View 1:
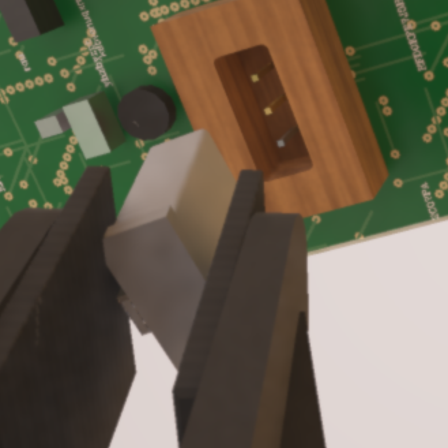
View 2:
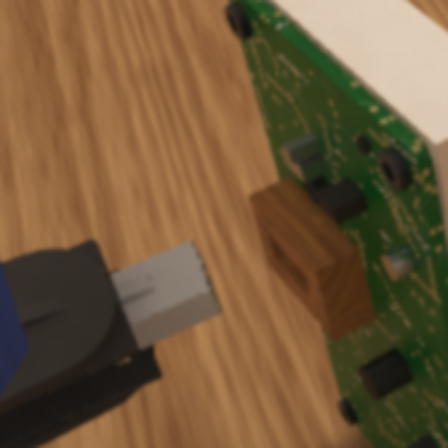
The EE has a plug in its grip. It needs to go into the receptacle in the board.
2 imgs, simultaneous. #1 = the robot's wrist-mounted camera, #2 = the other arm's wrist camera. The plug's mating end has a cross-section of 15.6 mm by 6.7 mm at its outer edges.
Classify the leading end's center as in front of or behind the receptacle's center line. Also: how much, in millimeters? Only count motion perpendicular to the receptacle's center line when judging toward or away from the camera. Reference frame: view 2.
behind, 1.3 mm
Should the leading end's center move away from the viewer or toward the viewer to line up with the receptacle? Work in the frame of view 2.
toward
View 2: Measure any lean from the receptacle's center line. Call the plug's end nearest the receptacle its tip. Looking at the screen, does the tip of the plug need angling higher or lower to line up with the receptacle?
Higher
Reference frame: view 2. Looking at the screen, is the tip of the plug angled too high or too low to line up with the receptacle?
Too low
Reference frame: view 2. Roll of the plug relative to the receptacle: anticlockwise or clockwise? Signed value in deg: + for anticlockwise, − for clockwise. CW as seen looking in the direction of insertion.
1.8
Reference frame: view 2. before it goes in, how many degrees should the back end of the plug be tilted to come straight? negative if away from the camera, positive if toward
+13.2°
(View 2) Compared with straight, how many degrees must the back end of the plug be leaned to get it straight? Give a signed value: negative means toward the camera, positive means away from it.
-13.2°
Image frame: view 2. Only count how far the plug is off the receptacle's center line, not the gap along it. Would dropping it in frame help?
Yes
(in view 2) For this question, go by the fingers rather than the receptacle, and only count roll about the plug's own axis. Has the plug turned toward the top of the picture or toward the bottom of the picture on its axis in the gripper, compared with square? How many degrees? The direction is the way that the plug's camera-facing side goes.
up, 23.2 degrees
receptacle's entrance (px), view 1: (264, 114)
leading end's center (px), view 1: (212, 197)
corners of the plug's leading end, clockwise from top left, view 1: (148, 147), (206, 126), (272, 244), (217, 263)
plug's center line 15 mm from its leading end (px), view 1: (185, 273)
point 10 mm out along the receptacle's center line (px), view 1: (235, 140)
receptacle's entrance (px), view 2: (290, 268)
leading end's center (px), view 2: (207, 275)
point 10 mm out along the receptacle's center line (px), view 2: (241, 292)
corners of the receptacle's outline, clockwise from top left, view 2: (267, 232), (306, 277), (314, 304), (275, 259)
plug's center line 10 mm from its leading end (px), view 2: (155, 298)
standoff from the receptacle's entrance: 13.8 mm
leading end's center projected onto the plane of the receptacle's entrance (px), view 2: (275, 242)
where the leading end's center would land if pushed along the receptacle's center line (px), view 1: (253, 156)
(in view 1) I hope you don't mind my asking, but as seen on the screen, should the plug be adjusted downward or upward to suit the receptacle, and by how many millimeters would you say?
Upward, 5.3 mm
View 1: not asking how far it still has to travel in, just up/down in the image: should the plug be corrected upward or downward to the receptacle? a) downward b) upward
b
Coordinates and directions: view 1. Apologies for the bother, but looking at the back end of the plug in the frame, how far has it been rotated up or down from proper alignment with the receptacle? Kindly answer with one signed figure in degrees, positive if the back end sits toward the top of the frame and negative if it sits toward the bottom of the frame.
-8.9°
